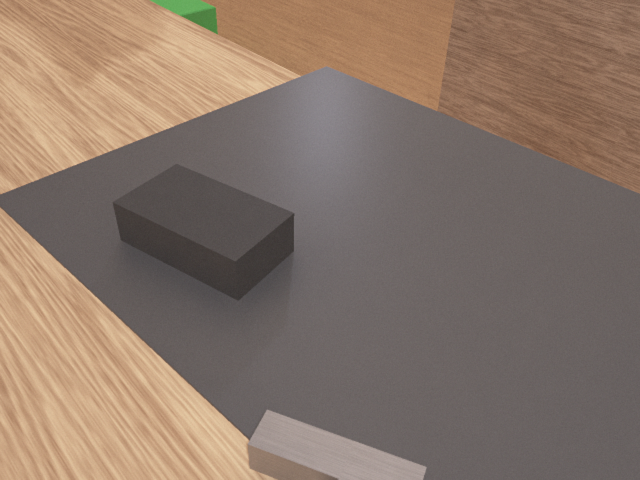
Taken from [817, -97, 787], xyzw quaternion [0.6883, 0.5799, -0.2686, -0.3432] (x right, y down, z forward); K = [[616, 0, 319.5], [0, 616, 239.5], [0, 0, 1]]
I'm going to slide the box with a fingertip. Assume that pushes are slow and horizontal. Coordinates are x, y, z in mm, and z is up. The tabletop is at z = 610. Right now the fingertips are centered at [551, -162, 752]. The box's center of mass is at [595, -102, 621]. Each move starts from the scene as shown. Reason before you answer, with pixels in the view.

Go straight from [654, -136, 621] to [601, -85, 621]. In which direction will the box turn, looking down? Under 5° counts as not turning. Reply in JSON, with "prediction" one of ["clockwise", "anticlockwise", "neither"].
Center of mass: [205, 227]
Path: [116, 332] to [245, 230]
Looking along the push, its line passes 17 mm right of the center of mass.
Pushing on the right turns it counterclockwise.
Answer: {"prediction": "anticlockwise"}

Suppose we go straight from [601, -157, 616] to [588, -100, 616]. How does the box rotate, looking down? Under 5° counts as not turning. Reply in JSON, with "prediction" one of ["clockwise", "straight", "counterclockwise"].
Center of mass: [205, 227]
Path: [76, 256] to [210, 225]
Looking along the push, its line passes 7 mm left of the center of mass.
Pushing on the left turns it clockwise.
Answer: {"prediction": "clockwise"}

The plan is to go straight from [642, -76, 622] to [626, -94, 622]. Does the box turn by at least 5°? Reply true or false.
Center of mass: [205, 227]
Path: [277, 290] to [227, 268]
Looking along the push, its line passes 18 mm left of the center of mass.
Pushing on the left turns it clockwise.
Answer: true
